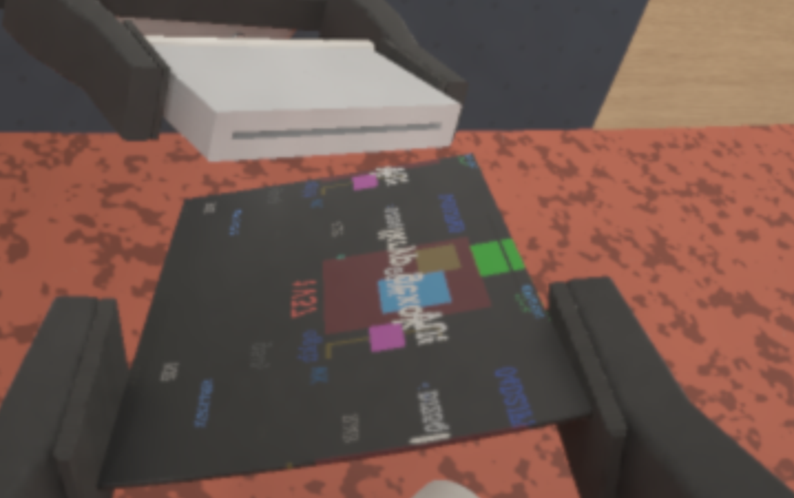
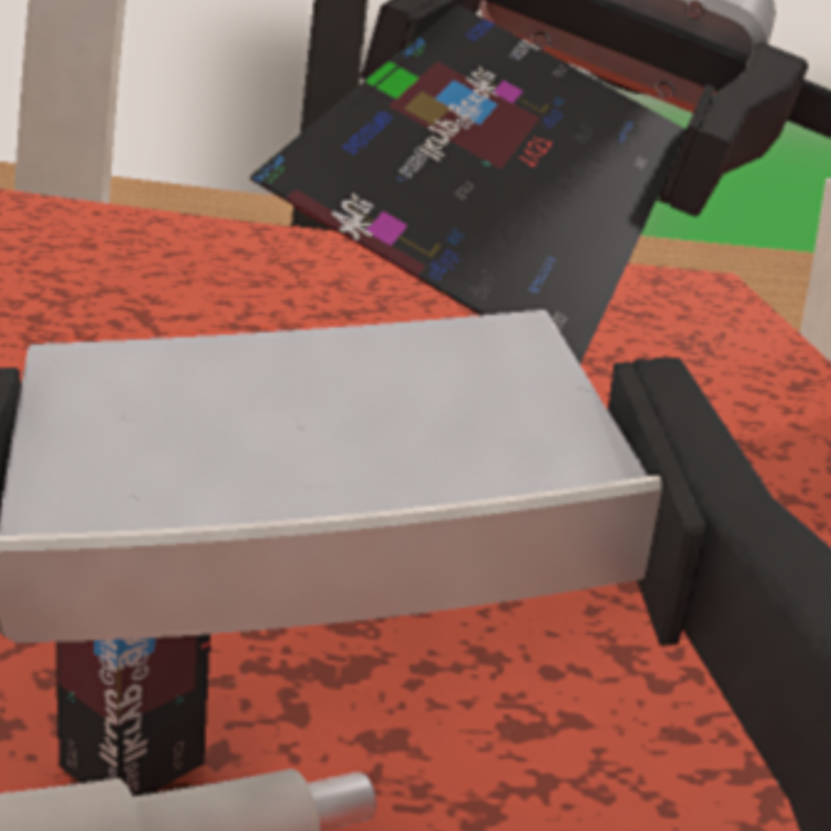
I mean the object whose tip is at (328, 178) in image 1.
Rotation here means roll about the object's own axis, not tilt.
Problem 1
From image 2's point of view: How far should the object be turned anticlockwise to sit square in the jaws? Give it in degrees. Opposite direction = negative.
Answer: 8
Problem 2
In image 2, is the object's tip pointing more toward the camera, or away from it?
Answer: Toward
